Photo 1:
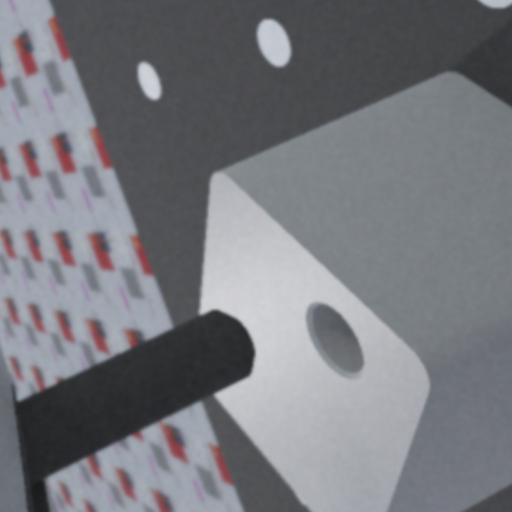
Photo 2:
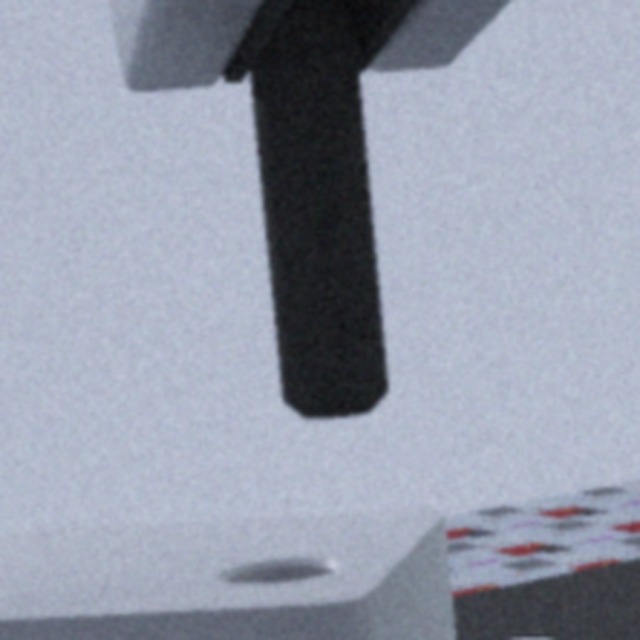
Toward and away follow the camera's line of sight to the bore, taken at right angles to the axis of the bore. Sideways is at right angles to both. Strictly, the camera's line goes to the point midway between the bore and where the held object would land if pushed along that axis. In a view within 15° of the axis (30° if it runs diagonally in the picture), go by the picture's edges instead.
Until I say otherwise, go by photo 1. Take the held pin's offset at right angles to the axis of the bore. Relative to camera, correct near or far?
Far

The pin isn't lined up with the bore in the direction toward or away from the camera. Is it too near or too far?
Too near

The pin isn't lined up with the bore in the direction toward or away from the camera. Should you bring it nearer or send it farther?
Farther

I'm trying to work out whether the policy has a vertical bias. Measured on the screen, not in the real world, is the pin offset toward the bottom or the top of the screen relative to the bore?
Top
